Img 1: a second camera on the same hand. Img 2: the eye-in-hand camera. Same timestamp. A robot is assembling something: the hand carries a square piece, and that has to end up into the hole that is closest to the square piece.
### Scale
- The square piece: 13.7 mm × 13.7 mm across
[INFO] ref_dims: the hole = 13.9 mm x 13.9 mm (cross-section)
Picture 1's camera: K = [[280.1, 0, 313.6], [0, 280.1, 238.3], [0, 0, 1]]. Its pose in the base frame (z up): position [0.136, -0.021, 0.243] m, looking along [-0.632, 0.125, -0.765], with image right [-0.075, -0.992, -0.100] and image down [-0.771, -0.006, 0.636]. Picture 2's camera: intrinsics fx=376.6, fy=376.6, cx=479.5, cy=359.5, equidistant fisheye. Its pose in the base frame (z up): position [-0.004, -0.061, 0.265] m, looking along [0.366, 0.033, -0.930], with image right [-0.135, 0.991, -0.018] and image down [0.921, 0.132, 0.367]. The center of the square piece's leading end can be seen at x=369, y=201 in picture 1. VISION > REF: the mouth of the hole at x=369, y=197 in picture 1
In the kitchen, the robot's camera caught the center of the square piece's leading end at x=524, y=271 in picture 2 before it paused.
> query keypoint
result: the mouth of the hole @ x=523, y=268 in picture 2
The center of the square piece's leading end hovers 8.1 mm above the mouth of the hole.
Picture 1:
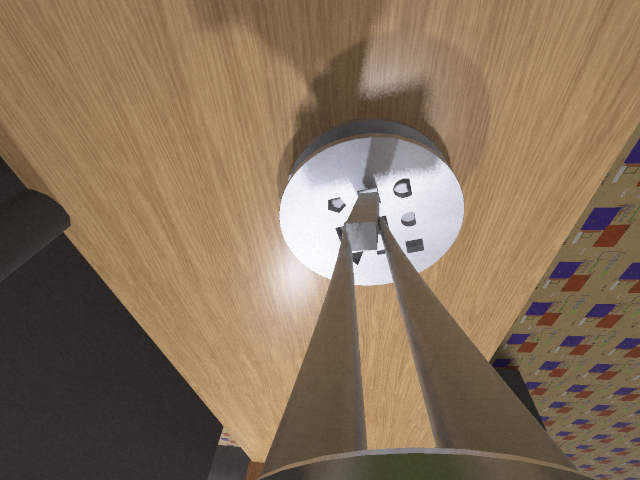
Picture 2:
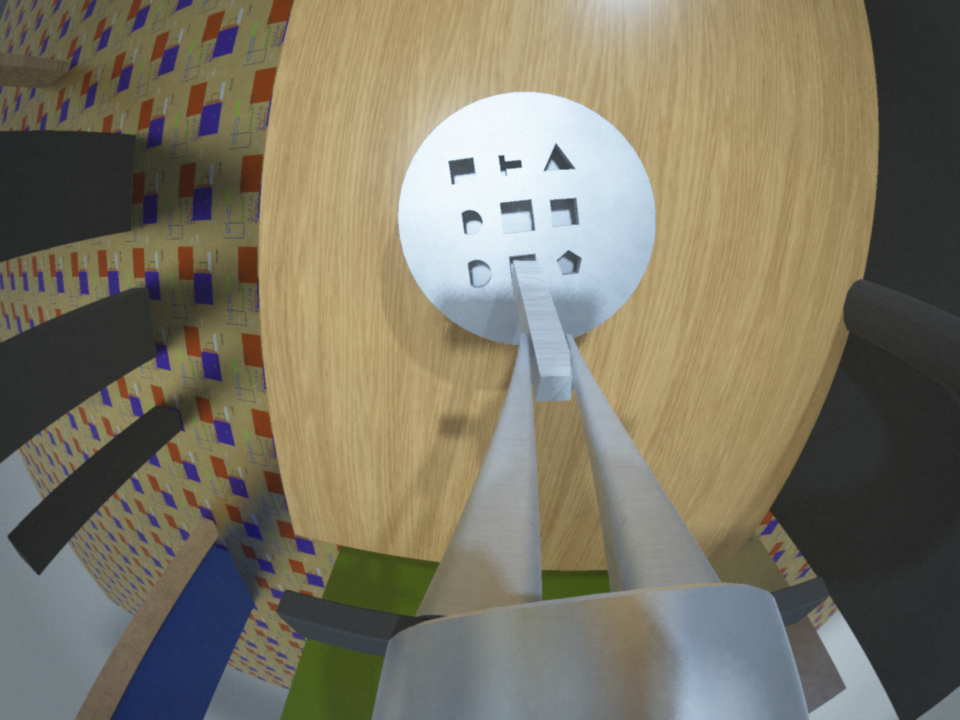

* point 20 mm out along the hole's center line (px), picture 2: x=527, y=273

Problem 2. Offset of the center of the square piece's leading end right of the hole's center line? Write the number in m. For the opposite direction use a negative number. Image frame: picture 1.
0.0002

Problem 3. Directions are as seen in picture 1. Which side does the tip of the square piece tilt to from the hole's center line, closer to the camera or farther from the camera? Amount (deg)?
farther, 21.6°

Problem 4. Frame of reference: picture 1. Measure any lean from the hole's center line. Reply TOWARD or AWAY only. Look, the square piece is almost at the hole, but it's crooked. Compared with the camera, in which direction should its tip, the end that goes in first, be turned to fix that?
TOWARD
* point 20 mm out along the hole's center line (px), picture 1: x=370, y=211
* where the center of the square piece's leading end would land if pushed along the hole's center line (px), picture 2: x=523, y=269
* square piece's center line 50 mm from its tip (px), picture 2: x=540, y=328
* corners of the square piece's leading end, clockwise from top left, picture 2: x=513, y=260, x=538, y=261, x=535, y=282, x=511, y=282
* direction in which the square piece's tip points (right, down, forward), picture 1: [0.23, -0.32, 0.92]
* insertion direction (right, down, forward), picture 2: [0.02, -0.37, 0.93]

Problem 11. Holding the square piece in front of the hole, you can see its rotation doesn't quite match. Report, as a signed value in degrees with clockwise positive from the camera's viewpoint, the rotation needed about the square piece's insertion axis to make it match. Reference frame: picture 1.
-8.7 degrees

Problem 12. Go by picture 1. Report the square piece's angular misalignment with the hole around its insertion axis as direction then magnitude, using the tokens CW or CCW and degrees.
CW 8.7

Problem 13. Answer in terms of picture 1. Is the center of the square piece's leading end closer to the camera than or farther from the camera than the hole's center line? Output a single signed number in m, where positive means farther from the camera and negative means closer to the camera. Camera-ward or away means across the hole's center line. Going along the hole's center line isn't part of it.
-0.0010
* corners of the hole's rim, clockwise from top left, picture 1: x=358, y=191, x=376, y=187, x=380, y=202, x=362, y=206
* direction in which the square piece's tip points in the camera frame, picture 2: [-0.04, -0.68, 0.73]
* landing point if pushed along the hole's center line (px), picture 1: x=369, y=195
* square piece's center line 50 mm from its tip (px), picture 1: x=365, y=218

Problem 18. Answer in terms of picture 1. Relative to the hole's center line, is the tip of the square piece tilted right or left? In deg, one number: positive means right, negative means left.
3.6

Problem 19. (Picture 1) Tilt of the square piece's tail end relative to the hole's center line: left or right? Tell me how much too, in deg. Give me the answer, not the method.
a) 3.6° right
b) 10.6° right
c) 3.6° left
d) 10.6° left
c

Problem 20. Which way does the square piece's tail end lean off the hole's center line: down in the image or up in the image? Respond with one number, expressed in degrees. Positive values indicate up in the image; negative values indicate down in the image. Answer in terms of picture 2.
-21.6

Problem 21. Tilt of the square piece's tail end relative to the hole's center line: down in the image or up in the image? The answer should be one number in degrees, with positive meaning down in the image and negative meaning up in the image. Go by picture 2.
21.6
